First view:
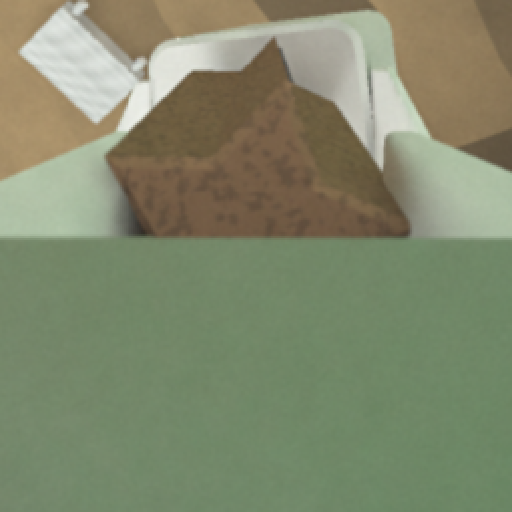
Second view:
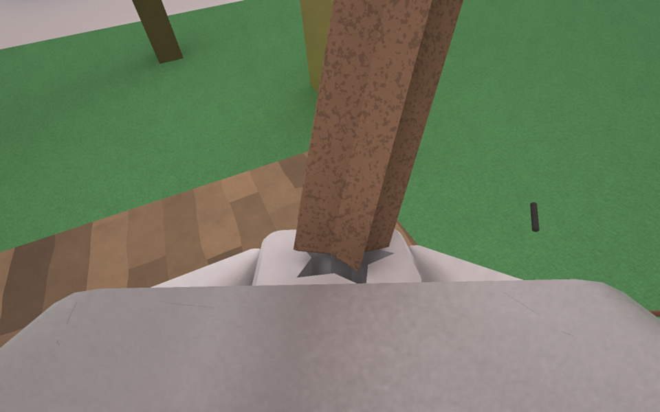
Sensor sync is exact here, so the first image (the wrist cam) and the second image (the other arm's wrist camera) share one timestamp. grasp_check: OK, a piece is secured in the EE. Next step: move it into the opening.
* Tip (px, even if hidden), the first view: (257, 109)
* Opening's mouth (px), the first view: (267, 120)
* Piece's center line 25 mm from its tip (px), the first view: (257, 122)
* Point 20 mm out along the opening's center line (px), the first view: (248, 132)
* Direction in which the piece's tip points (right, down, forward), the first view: [0.03, -0.02, 1.00]
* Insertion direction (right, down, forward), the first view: [0.23, -0.03, 0.97]
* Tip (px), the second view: (337, 241)
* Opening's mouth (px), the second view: (341, 256)
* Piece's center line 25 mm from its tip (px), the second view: (353, 172)
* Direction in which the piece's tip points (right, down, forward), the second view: [-0.18, 0.90, 0.41]
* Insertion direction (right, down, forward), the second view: [0.02, 0.91, 0.41]
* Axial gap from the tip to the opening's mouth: 4 mm
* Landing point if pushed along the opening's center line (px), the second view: (337, 251)
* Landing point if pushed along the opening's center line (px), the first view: (261, 107)

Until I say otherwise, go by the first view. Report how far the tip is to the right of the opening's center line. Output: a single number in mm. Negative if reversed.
-1

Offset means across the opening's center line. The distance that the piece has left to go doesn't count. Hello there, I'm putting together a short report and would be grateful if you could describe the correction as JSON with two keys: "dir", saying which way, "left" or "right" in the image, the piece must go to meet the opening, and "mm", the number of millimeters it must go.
{"dir": "right", "mm": 1}

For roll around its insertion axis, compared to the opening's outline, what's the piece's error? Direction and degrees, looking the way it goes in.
Clockwise 2°

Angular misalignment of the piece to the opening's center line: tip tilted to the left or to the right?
Left

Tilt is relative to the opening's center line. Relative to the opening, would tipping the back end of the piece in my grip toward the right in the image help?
No

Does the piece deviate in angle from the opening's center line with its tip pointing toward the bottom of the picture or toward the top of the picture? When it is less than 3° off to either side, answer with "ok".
ok

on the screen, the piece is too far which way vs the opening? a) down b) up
b

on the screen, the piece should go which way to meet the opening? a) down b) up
a

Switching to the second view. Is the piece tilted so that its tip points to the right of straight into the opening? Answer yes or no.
no

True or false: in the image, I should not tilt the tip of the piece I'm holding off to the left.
True
